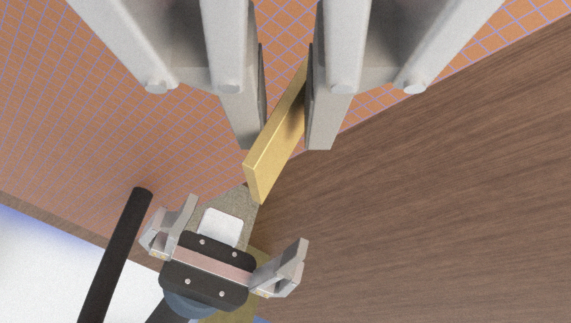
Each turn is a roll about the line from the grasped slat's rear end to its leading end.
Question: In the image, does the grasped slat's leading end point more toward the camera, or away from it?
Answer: Away

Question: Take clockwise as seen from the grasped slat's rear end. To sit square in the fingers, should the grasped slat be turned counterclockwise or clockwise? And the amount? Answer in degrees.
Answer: 29° counterclockwise
